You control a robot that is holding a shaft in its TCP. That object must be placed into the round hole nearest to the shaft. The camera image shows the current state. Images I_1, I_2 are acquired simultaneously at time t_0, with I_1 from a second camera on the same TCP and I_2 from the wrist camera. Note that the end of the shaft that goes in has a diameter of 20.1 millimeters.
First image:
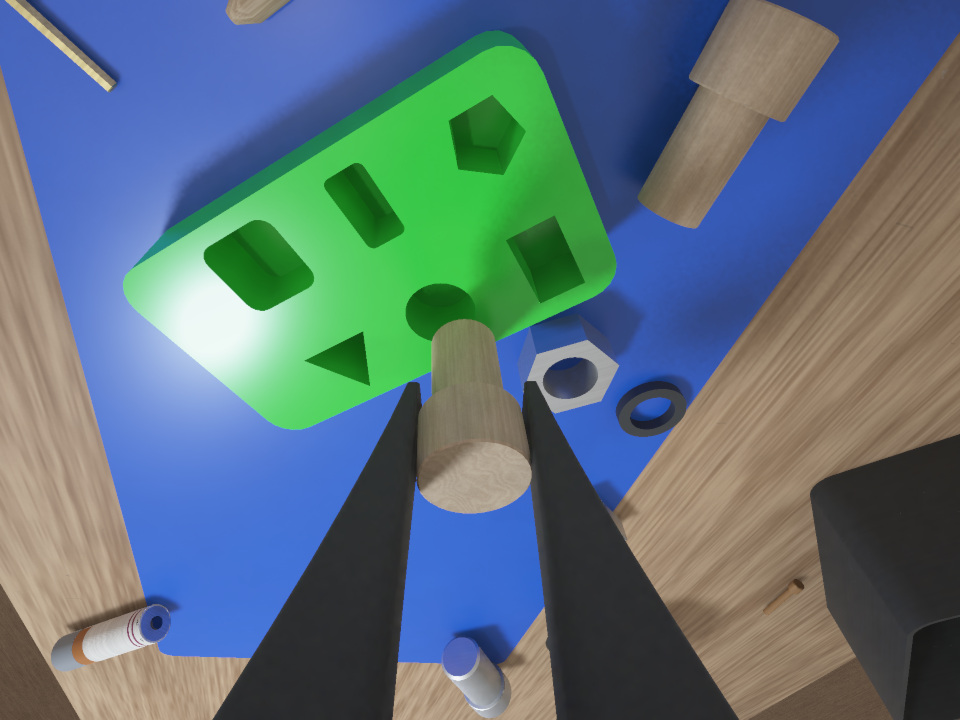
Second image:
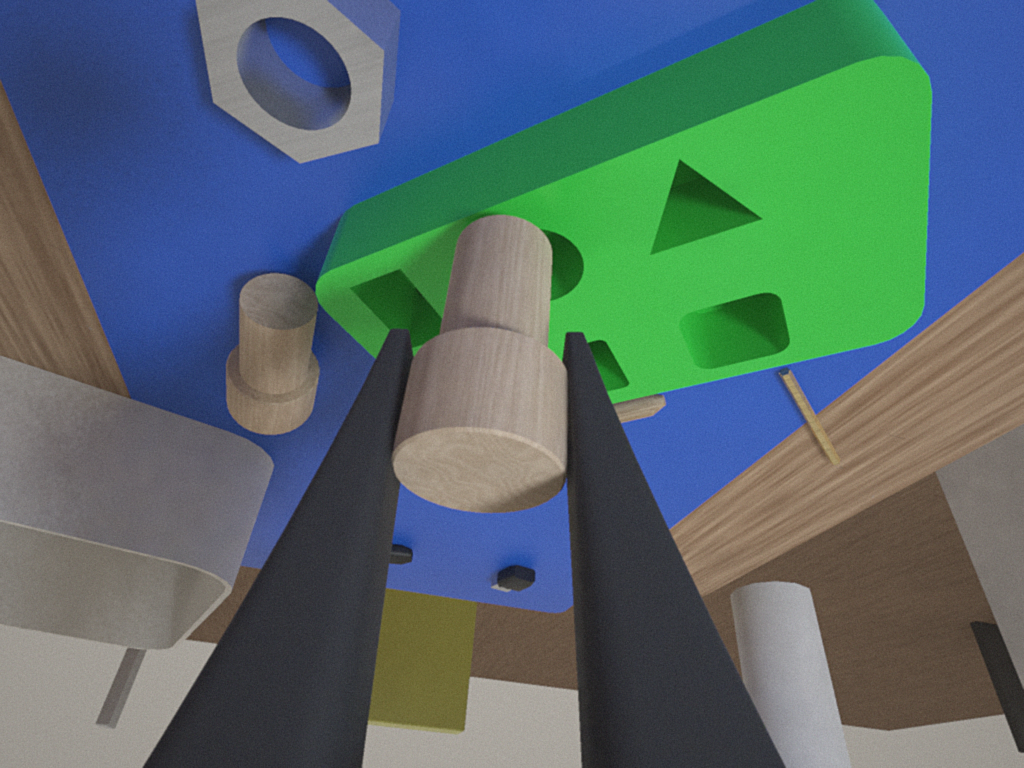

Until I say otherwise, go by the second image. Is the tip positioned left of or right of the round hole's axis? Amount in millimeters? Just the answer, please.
left, 7 mm

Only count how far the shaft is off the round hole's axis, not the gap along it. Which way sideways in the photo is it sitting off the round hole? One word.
left

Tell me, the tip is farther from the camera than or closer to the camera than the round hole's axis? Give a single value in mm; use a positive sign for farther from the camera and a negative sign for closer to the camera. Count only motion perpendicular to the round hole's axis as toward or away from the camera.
-8

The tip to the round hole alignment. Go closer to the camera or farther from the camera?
farther
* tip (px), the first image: [463, 345]
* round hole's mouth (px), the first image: [440, 313]
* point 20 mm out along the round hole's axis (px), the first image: [441, 354]
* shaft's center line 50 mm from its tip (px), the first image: [474, 473]
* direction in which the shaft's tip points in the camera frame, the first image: [-0.08, -0.63, 0.77]
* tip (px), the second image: [503, 254]
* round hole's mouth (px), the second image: [535, 268]
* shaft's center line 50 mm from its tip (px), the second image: [479, 465]
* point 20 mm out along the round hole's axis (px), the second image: [531, 334]
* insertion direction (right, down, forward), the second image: [0.06, -0.80, 0.60]
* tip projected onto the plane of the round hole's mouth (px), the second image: [505, 236]
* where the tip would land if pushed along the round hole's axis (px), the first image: [462, 334]
